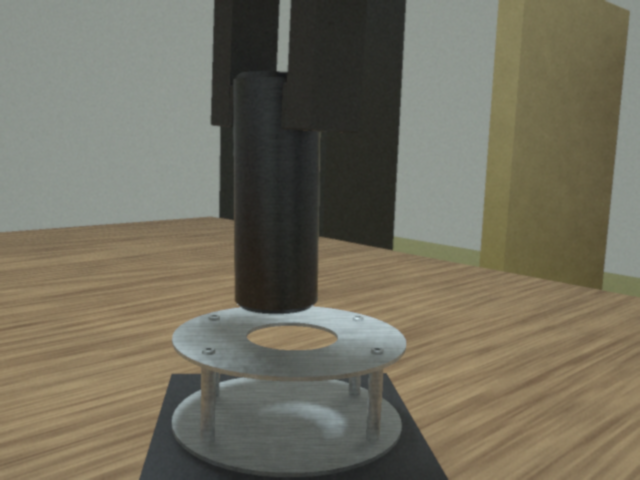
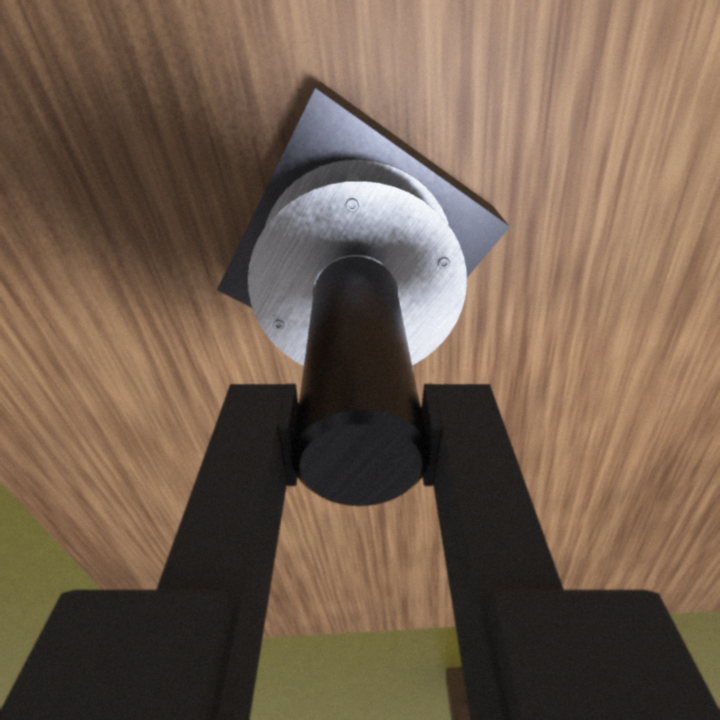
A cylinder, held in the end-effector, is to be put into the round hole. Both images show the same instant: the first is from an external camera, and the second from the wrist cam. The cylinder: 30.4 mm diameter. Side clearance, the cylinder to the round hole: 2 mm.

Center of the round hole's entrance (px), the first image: (292, 335)
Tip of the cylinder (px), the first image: (276, 304)
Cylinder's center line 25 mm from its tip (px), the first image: (276, 237)
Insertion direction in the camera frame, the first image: [-0.04, 0.99, 0.15]
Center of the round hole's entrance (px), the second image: (355, 295)
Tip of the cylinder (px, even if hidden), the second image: (355, 293)
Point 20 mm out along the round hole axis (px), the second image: (355, 321)
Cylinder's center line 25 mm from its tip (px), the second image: (356, 329)
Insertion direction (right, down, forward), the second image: [-0.01, -0.60, 0.80]
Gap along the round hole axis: 12.9 mm
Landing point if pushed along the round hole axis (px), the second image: (355, 277)
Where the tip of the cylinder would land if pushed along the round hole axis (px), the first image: (275, 338)
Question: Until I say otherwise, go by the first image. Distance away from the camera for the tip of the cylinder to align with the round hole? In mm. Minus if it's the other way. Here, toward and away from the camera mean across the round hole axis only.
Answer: 4.5
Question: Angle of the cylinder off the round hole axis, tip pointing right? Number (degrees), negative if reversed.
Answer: 1
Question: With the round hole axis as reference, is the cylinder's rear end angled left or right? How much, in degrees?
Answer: 1° left
